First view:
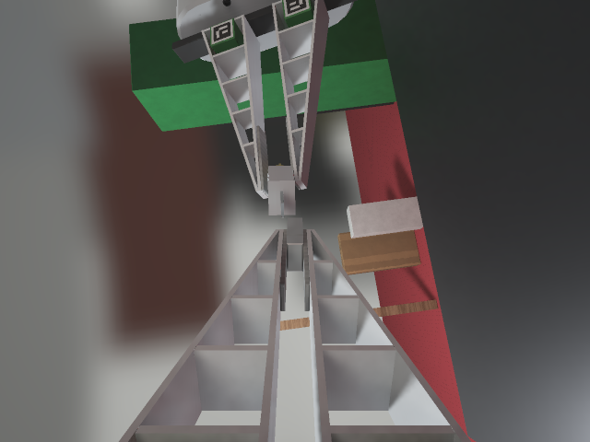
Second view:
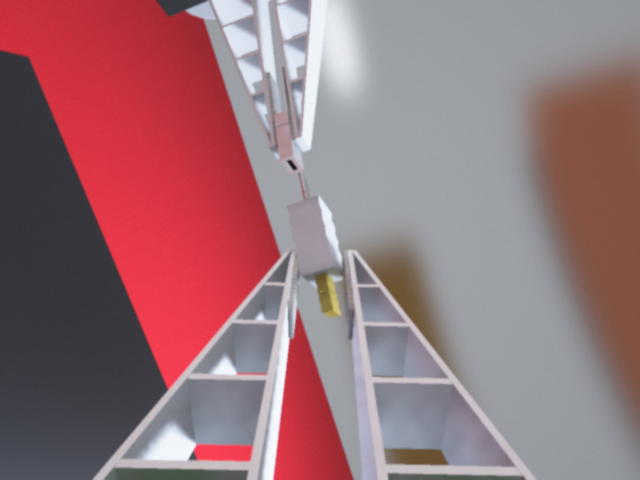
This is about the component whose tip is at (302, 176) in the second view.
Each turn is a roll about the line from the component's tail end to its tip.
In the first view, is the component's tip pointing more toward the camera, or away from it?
Toward
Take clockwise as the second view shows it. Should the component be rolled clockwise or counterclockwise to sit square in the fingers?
Clockwise
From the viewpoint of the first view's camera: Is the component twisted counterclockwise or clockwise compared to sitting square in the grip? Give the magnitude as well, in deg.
18 deg clockwise
